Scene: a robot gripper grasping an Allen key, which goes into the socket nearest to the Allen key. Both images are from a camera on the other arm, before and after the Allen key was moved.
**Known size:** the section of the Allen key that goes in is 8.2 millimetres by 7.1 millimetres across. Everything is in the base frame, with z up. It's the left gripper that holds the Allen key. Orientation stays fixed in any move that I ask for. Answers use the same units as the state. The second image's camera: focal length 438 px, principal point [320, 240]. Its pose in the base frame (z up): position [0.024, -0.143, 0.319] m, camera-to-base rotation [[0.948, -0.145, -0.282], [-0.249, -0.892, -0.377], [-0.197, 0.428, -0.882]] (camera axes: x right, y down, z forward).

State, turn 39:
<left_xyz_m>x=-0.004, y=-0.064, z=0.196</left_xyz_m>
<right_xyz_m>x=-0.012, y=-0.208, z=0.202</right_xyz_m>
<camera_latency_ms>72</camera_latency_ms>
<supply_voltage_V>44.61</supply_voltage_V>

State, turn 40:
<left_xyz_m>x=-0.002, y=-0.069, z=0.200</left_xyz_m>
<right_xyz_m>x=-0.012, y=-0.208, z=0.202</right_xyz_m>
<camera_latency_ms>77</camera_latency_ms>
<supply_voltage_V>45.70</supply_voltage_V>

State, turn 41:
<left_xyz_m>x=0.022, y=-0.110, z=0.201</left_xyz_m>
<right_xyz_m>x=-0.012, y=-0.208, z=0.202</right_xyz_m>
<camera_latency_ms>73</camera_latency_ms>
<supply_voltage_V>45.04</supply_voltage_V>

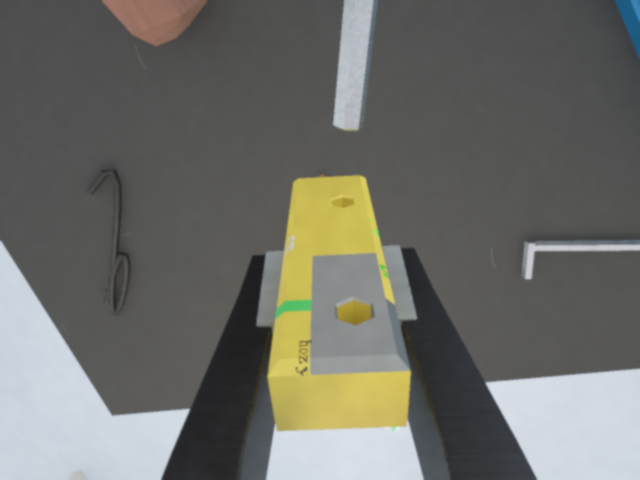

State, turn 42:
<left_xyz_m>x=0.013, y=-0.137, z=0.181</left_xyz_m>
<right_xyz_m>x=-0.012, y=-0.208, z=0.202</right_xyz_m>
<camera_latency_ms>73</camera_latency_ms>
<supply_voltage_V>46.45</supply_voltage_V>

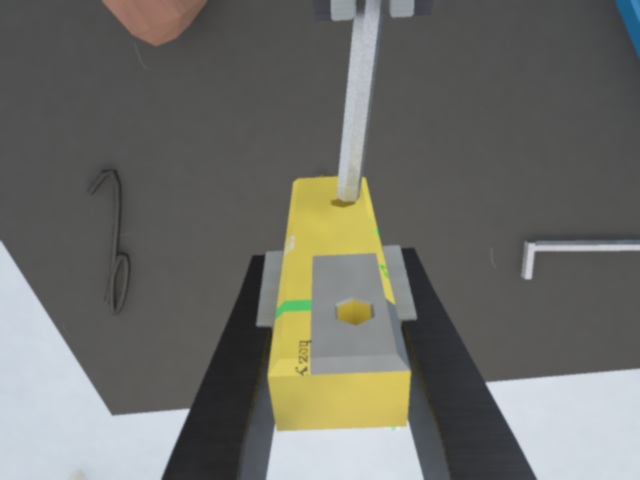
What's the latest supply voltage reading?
46.45 V
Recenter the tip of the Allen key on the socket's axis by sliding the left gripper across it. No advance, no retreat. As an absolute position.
x=0.011, y=-0.137, z=0.181
